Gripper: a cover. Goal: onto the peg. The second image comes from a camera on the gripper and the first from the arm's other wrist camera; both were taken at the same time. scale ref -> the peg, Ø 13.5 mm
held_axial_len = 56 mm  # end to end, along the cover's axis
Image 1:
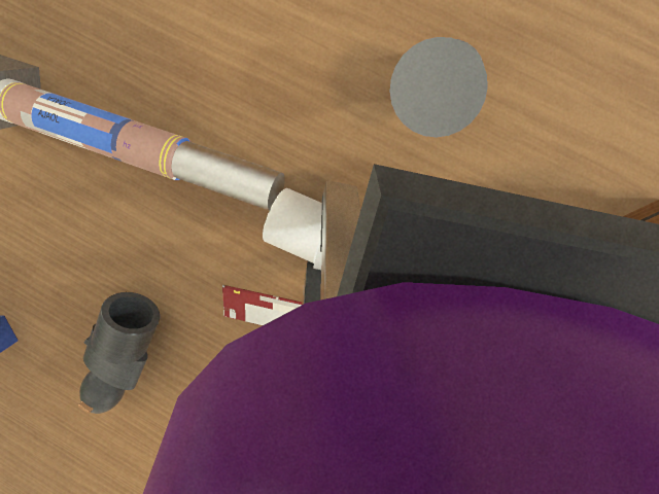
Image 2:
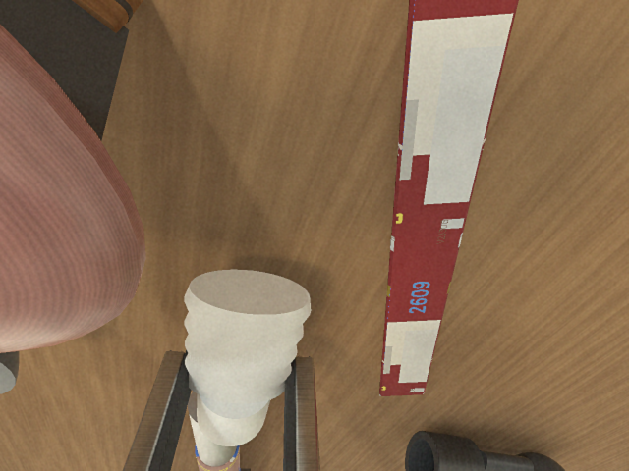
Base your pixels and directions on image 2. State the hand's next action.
Tilt the cover's tail end 5° left, pivoting on its leading end. Move the cover 0.5 cm left and 0.5 cm away from the camera. Then push it straight on.

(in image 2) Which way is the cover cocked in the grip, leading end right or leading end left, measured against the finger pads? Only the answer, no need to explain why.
Left
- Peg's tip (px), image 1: (276,191)
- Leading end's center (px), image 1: (275,214)
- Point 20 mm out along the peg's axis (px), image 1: (331,210)
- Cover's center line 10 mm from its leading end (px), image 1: (302,226)
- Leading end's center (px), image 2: (231,411)
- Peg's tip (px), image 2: (211,402)
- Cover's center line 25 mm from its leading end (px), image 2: (238,368)
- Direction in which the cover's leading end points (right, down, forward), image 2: [-0.19, 0.70, 0.69]
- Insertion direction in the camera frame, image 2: [-0.11, 0.69, 0.71]
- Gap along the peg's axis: 0.2 cm
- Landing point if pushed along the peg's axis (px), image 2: (232,415)
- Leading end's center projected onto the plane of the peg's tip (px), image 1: (269,212)

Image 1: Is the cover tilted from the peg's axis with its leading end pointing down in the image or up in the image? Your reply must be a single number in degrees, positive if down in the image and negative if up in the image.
-4

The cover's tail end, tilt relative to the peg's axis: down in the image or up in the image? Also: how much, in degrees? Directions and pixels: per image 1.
4° down
